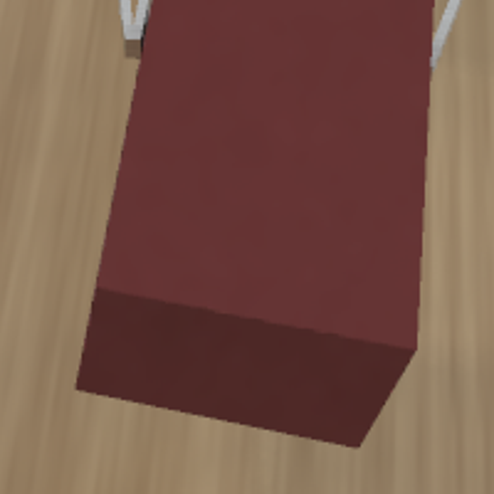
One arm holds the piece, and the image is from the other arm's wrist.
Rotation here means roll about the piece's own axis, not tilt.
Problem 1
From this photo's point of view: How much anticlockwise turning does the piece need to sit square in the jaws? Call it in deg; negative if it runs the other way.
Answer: 7
